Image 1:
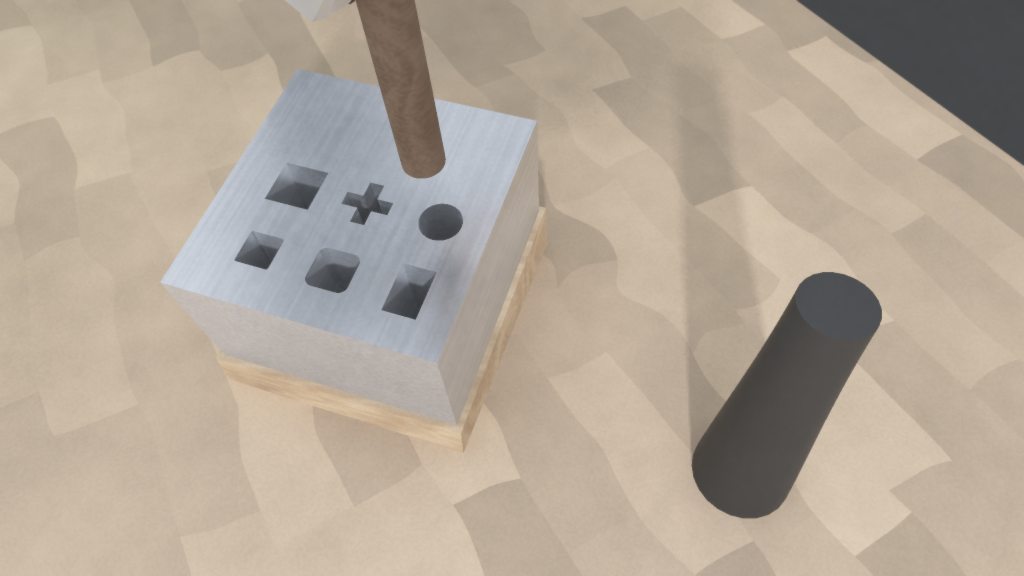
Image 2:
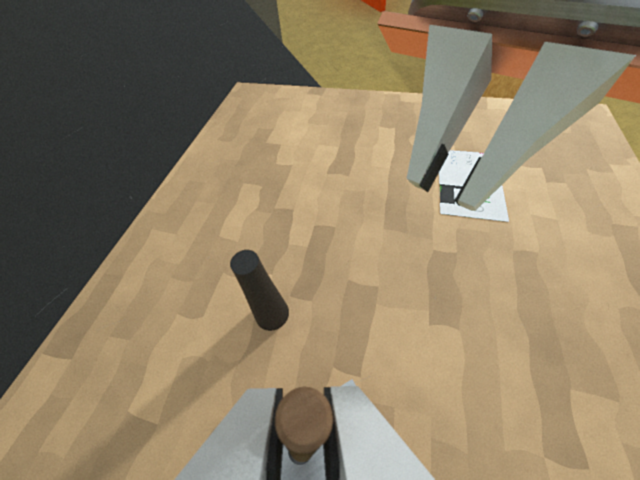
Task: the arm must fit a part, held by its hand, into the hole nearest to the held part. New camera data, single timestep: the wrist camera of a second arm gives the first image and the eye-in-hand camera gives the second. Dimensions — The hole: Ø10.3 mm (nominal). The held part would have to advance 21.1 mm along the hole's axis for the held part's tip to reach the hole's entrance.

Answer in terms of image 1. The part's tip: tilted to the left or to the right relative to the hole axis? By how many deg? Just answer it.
0 deg

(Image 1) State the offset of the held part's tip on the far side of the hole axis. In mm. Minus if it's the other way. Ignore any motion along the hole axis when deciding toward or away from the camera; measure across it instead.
-0.3

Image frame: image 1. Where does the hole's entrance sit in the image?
[440, 221]

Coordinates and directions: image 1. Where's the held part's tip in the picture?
[424, 164]

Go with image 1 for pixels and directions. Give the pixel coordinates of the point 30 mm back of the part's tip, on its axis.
[397, 50]

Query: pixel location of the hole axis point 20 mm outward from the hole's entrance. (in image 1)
[428, 165]

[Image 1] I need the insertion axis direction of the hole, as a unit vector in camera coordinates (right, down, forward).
[0.05, 0.50, 0.86]

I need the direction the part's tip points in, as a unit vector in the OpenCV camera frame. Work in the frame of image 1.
[0.05, 0.50, 0.87]

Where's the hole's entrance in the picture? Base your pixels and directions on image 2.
[300, 449]

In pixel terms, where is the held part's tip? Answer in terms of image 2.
[302, 446]

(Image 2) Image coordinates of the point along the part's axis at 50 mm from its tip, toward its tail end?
[303, 431]

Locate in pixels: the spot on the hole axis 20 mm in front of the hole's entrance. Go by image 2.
[300, 446]

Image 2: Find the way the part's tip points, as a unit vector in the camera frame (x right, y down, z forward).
[-0.05, 0.62, 0.78]

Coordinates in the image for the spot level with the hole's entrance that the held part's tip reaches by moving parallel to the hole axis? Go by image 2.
[302, 449]

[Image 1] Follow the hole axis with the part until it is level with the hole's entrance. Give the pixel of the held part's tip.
[437, 223]

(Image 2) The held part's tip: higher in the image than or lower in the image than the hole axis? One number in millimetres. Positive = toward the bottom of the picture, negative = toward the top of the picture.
0.1
